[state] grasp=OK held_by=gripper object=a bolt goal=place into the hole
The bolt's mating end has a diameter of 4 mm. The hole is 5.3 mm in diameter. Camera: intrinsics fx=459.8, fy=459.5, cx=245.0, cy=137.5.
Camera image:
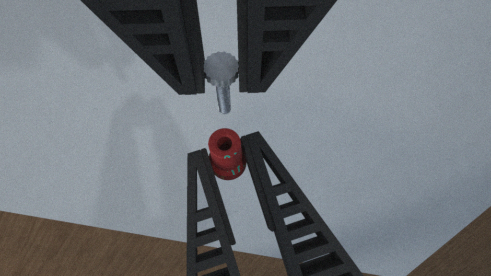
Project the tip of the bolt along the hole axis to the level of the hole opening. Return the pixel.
[228, 133]
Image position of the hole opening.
[224, 142]
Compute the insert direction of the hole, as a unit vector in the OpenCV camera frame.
[0.03, 0.36, 0.93]
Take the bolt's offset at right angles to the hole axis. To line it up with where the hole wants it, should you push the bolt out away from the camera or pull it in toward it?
Pull in
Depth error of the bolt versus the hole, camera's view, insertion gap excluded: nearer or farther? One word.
farther
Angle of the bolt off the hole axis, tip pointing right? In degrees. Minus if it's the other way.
-2
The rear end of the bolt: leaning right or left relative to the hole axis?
Right
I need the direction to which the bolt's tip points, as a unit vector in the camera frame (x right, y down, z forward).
[0.00, 0.44, 0.90]
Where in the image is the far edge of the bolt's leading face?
[223, 103]
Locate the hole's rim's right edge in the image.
[231, 141]
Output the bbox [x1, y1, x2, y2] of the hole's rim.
[216, 135, 231, 149]
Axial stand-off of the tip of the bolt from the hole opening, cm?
2.04 cm
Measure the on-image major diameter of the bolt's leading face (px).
13 px
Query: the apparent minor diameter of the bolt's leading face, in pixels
11 px
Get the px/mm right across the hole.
2.9
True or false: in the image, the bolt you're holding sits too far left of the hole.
False
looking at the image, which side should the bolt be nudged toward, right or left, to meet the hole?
left
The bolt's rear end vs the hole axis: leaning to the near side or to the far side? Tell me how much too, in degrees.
Far side, 5°
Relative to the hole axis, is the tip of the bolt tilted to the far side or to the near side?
Near side
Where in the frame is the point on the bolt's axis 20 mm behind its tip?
[221, 72]
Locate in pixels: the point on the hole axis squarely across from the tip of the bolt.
[219, 119]
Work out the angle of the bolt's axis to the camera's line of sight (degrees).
30°
